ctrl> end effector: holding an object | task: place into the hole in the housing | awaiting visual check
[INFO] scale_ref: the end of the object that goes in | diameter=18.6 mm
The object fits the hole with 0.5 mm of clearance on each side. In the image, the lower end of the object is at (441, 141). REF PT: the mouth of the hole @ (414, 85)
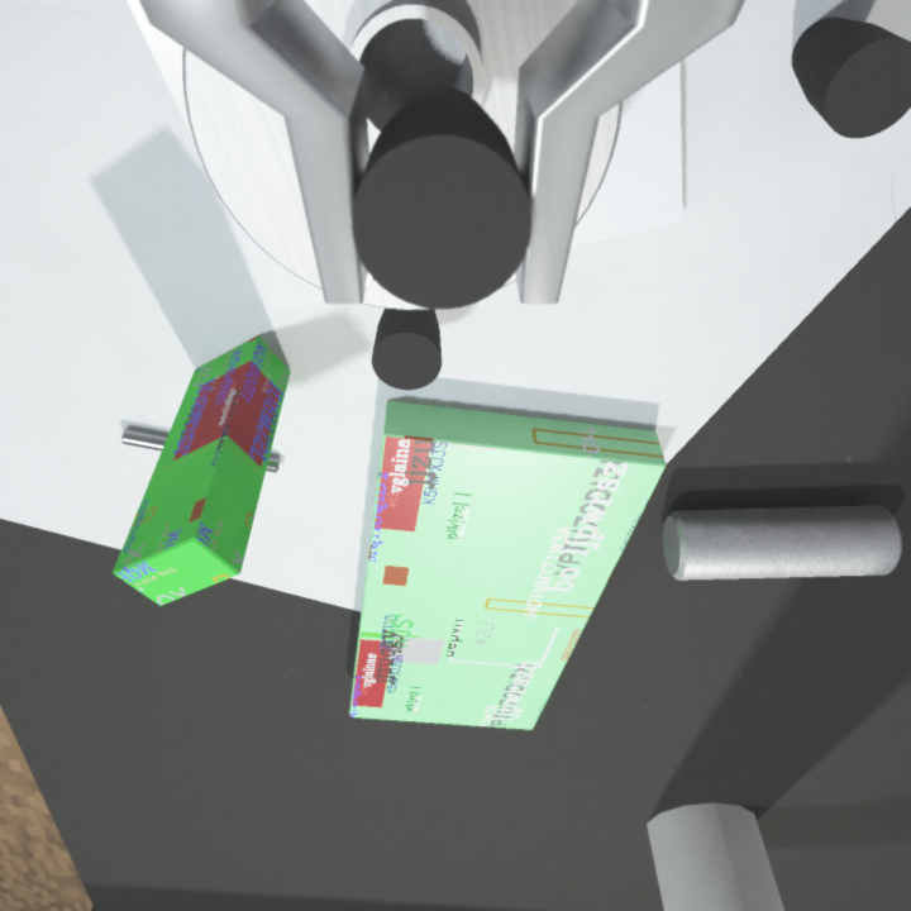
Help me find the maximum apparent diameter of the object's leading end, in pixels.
105 px
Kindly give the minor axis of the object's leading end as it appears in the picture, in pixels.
100 px
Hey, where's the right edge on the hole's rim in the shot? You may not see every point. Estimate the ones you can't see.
(473, 89)
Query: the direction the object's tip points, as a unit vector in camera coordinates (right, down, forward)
[0.00, -0.66, 0.75]
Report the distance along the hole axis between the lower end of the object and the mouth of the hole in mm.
26.4 mm
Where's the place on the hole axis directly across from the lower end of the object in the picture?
(409, 145)
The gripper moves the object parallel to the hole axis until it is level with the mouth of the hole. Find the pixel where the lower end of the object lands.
(441, 81)
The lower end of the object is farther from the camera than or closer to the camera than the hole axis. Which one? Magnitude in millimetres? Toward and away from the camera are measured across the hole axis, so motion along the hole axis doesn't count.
Closer, 0.9 mm
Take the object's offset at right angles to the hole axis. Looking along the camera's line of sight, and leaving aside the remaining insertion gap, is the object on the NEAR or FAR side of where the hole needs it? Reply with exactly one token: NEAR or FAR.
NEAR
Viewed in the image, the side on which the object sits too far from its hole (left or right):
Right
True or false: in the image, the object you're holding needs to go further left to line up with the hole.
True
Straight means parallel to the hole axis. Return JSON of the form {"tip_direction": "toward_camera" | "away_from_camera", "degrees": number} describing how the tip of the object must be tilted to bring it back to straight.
{"tip_direction": "toward_camera", "degrees": 3}
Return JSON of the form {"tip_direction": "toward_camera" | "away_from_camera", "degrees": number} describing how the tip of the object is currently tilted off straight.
{"tip_direction": "away_from_camera", "degrees": 3}
